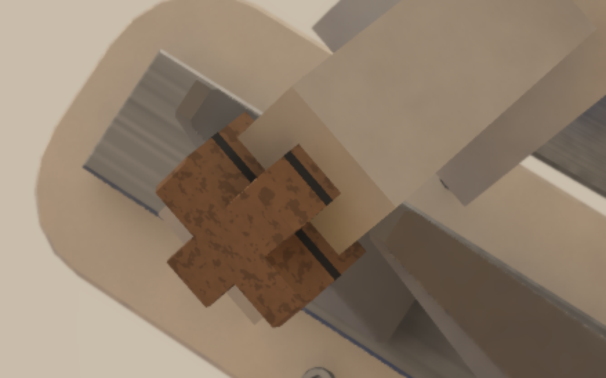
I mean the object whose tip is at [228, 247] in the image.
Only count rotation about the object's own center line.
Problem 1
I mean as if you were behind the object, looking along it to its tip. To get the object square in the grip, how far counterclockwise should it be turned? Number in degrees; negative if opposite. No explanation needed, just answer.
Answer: -26
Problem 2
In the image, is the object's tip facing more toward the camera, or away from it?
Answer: toward
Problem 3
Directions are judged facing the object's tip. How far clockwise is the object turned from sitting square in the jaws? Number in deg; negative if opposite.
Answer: 26
